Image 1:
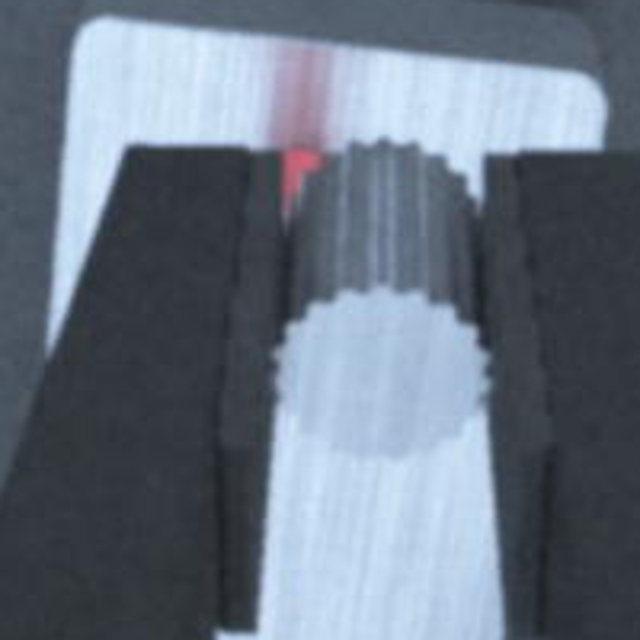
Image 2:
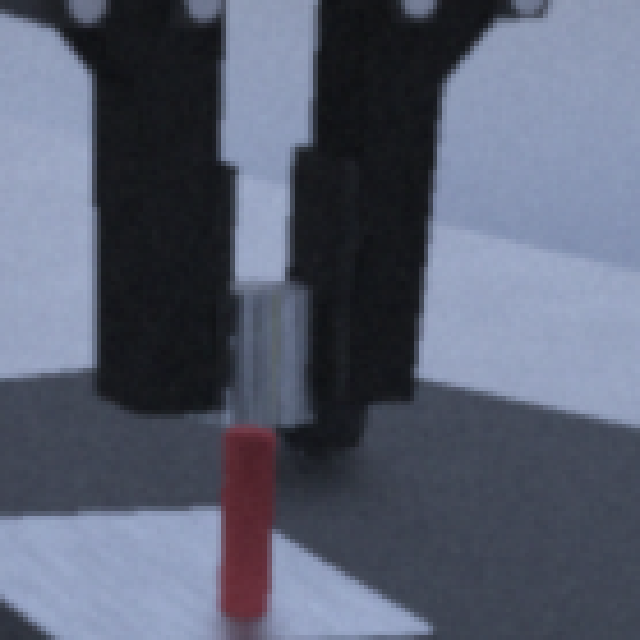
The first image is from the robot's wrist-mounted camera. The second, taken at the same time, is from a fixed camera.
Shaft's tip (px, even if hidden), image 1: (281, 350)
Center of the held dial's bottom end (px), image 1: (383, 218)
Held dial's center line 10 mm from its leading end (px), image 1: (382, 310)
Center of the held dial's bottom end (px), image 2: (251, 418)
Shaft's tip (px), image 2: (249, 429)
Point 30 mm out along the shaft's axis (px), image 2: (257, 194)
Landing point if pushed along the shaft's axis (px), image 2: (249, 456)
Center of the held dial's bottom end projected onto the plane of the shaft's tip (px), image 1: (383, 181)
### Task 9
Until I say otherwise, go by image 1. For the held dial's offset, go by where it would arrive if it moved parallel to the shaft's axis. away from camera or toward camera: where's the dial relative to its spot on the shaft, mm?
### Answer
toward camera, 16.0 mm
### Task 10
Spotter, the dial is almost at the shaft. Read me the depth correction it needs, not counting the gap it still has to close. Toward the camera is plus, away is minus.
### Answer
-16.0 mm
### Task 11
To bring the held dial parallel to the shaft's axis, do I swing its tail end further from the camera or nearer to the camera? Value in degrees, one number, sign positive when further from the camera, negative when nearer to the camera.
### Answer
-2
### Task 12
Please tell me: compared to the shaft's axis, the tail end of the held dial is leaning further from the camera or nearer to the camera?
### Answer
Further
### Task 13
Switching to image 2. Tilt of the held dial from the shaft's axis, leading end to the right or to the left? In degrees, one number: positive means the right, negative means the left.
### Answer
+1
